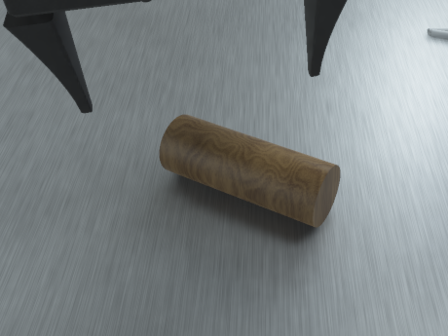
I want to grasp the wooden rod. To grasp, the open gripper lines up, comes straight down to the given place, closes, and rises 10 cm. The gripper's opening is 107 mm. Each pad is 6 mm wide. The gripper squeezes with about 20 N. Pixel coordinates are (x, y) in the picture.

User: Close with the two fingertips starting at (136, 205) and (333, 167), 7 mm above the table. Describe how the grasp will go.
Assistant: It slips out as the fingers close.
